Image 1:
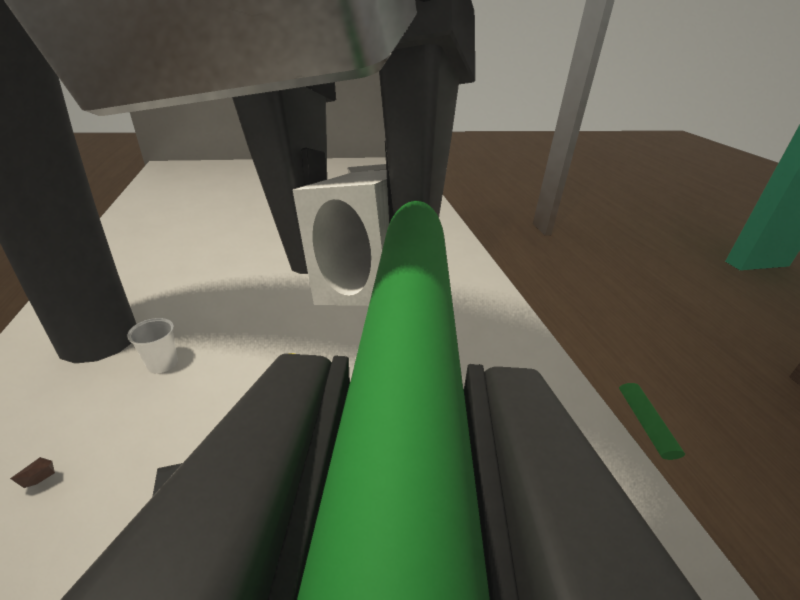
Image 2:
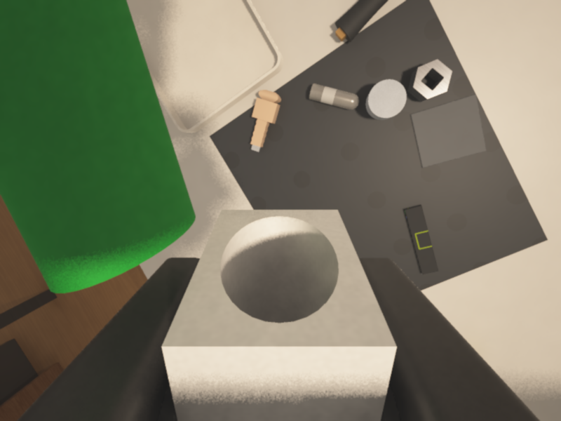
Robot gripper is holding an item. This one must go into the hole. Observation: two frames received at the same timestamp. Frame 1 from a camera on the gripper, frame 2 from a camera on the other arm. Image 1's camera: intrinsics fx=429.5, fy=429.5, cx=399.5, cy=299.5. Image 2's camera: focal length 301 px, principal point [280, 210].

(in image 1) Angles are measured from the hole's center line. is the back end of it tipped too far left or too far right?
right
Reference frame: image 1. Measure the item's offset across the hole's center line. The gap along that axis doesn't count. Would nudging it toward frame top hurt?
Yes
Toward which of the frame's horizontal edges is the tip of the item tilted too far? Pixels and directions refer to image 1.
Toward the top edge
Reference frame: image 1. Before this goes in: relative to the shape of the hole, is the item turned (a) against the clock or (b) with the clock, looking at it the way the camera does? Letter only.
b
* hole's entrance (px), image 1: [341, 249]
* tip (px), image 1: [414, 250]
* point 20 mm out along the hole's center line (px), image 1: [300, 277]
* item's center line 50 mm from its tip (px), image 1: [405, 408]
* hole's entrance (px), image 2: [279, 255]
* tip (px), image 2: [135, 241]
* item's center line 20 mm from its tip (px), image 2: [67, 70]
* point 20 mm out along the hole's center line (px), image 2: [279, 83]
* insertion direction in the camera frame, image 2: [0.00, 0.91, 0.41]
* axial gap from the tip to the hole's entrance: 1.8 mm
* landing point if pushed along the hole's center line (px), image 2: [138, 253]
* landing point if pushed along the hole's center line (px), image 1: [416, 248]
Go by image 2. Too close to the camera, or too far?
Too far.
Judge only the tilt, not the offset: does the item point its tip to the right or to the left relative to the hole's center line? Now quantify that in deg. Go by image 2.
right, 10°
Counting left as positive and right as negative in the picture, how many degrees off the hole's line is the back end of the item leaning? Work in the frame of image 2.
10°
